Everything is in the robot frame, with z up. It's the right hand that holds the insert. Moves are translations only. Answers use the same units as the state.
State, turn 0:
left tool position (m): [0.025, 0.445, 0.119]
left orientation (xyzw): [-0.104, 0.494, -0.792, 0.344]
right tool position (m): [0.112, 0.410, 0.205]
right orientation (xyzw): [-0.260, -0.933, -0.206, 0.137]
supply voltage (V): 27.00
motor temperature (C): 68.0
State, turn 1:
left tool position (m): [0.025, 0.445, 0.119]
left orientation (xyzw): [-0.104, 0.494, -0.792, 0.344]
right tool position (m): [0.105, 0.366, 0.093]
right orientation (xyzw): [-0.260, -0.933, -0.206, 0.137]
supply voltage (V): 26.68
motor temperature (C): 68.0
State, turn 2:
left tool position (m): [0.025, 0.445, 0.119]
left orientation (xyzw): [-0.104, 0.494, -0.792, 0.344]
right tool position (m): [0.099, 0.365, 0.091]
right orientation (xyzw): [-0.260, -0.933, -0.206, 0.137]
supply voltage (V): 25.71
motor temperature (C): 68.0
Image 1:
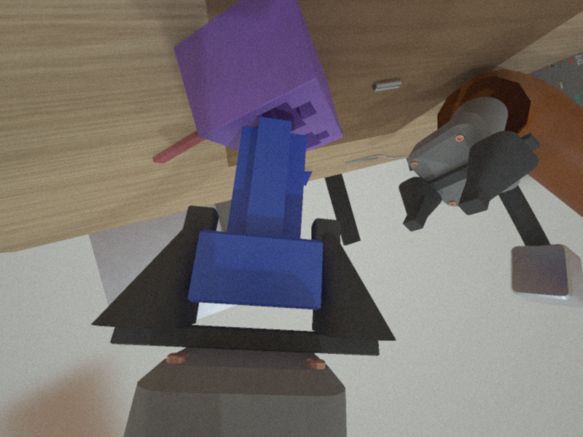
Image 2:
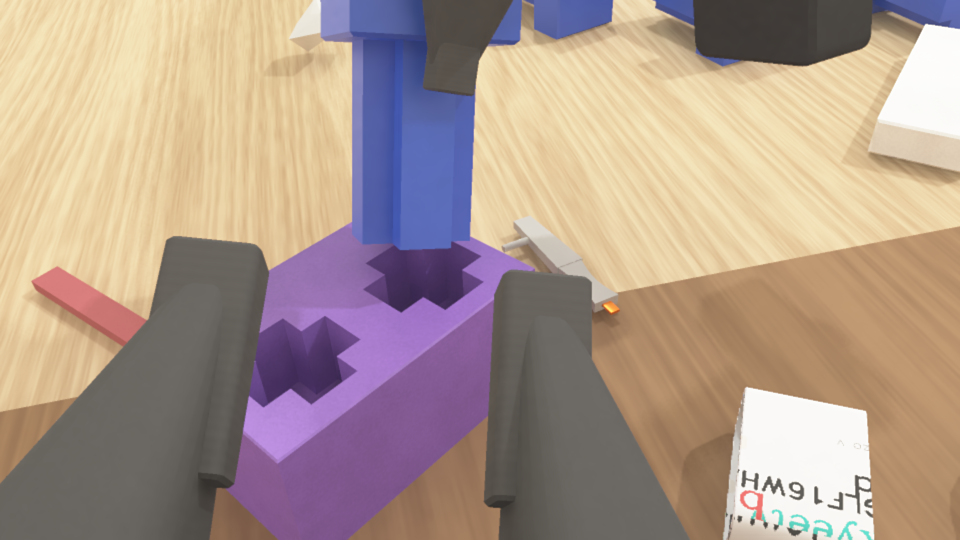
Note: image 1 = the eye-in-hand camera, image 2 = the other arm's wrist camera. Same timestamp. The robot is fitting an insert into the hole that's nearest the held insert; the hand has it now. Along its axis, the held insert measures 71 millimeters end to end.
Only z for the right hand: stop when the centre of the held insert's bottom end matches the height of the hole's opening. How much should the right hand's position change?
[0.000, 0.000, -0.007]
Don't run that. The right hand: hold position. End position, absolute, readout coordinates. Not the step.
[0.099, 0.365, 0.091]
